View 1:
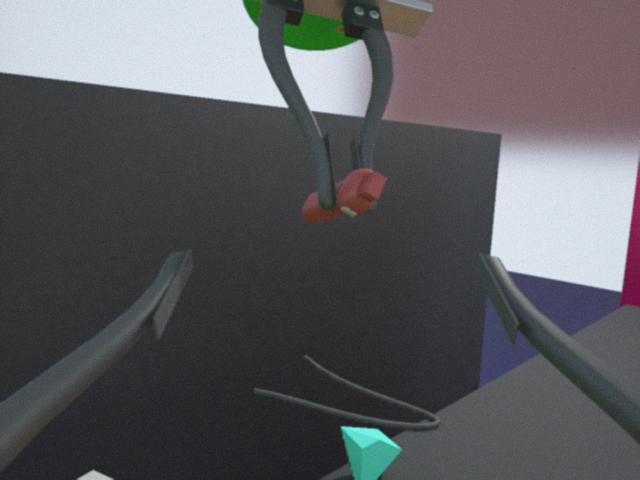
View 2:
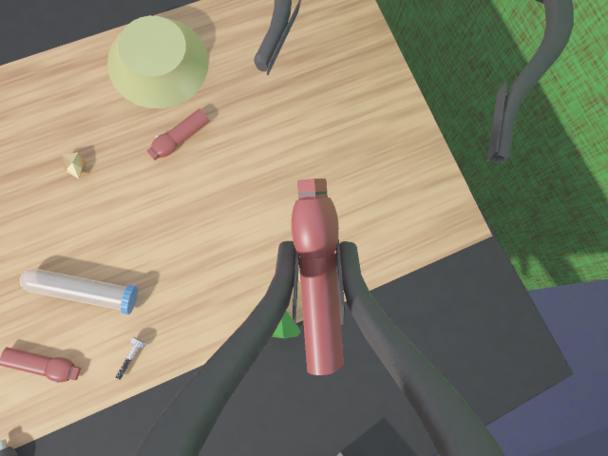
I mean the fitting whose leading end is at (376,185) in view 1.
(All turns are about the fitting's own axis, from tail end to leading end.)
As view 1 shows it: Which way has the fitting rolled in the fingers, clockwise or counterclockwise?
clockwise
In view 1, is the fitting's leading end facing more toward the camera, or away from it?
toward
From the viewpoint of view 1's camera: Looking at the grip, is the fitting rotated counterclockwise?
no
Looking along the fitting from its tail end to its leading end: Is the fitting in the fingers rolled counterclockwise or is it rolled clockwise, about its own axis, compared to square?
counterclockwise
